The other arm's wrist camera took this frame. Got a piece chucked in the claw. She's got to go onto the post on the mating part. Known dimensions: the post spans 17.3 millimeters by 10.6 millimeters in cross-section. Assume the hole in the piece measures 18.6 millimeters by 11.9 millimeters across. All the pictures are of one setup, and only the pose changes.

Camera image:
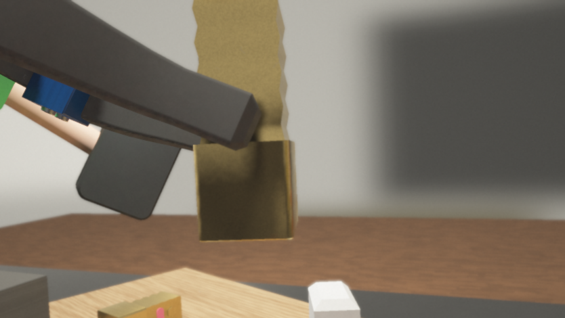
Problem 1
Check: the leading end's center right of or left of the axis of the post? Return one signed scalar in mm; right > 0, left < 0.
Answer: -19.3
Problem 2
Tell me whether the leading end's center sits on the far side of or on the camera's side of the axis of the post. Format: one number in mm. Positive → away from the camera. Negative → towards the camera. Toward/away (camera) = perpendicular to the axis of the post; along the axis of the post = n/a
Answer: 6.1
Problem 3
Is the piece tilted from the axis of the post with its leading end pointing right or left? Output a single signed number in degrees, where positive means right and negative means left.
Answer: 0
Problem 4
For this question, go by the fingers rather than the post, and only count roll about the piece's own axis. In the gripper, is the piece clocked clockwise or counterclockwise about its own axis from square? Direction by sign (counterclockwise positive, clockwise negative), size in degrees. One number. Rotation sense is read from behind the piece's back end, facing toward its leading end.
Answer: 0

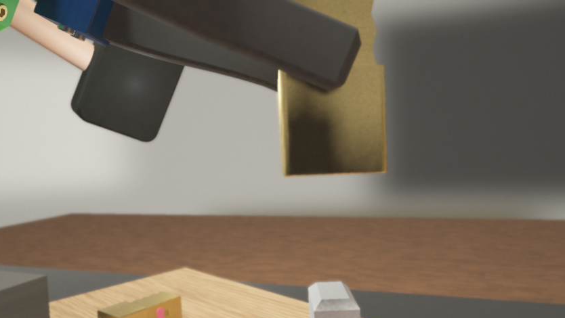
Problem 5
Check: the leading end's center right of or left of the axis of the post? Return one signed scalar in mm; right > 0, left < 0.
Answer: 0.0
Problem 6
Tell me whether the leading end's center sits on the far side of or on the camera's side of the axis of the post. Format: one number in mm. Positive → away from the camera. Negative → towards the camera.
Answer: 0.0
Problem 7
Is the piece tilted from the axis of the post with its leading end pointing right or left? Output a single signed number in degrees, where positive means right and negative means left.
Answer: 0
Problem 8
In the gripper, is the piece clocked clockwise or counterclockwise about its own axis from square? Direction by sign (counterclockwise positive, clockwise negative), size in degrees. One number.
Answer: 0

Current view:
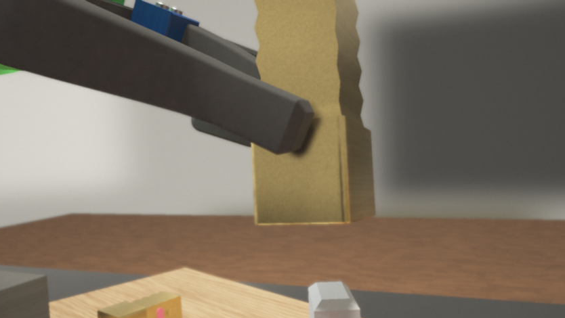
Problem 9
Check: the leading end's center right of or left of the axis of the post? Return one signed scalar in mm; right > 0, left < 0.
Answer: -2.5
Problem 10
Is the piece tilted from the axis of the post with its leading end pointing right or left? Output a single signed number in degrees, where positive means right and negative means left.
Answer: 1
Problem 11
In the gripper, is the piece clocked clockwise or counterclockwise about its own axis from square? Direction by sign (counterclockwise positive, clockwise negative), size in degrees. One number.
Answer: 0

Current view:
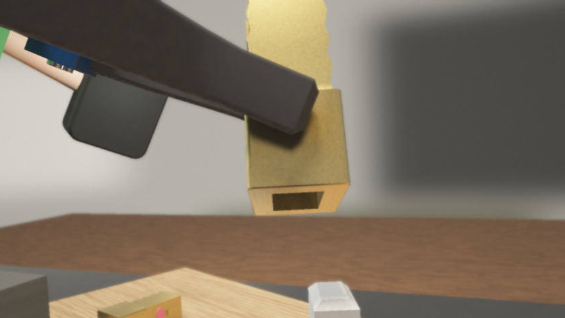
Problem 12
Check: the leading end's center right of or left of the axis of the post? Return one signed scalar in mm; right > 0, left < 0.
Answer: -7.8
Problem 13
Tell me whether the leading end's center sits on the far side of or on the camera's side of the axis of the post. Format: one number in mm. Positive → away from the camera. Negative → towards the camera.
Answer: -1.0
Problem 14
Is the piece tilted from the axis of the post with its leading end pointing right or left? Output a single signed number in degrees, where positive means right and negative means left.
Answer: 2
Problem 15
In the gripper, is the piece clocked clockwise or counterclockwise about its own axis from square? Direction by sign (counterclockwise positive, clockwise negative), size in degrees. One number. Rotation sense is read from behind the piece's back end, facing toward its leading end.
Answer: 0

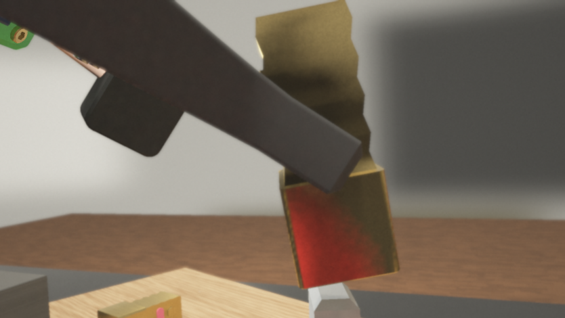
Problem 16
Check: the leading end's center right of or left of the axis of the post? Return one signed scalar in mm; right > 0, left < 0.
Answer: 2.4
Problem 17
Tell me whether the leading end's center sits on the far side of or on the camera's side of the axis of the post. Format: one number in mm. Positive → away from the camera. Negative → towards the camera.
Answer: 0.3
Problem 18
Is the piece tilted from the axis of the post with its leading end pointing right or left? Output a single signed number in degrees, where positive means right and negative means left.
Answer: 8
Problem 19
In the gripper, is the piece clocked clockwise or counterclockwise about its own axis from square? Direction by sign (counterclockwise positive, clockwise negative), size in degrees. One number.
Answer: 0

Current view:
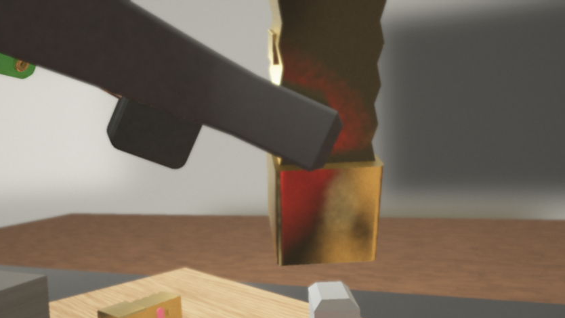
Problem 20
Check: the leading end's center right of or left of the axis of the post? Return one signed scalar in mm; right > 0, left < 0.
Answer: -3.3
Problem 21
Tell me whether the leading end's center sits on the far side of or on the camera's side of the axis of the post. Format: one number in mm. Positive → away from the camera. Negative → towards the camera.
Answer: 1.2
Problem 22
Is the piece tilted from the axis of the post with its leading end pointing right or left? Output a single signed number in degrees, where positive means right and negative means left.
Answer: -3
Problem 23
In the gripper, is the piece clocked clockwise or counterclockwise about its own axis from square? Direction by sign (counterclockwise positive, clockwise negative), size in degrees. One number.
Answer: 12
